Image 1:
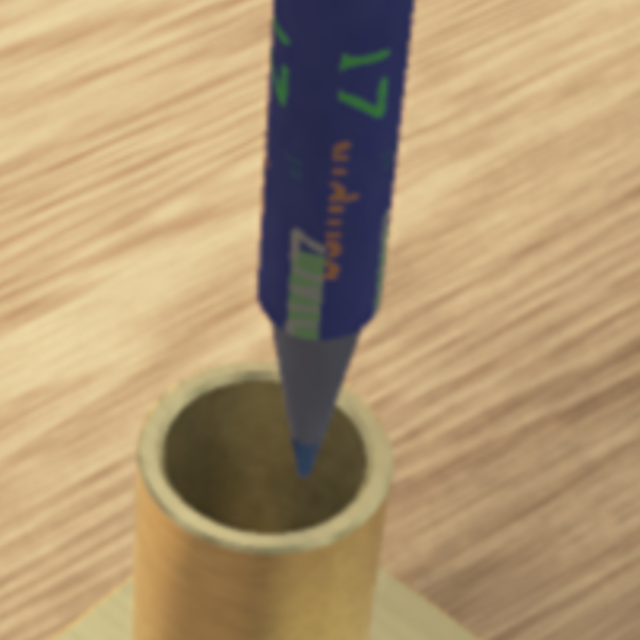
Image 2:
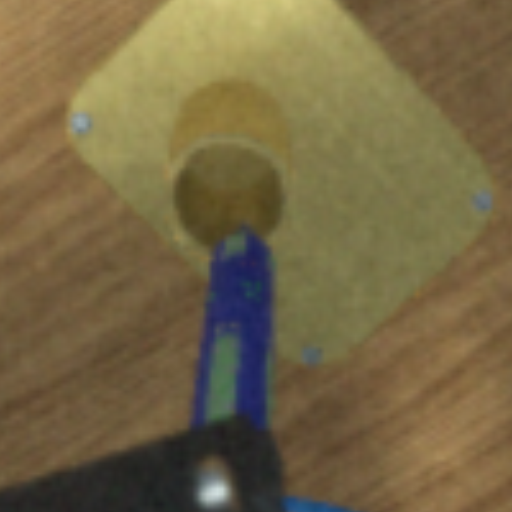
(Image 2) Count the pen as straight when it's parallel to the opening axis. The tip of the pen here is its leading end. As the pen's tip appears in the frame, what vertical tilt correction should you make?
Tip tilted down

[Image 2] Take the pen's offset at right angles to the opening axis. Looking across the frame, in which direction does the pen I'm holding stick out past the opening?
To the right.

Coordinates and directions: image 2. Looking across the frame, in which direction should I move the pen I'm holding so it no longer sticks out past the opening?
To the left.

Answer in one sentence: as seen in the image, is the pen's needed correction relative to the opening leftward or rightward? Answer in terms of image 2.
Its needed correction is leftward.

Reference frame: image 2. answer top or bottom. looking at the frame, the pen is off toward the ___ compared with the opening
bottom

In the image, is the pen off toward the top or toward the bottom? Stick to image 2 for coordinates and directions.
Bottom

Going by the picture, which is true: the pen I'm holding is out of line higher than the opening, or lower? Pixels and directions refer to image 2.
lower
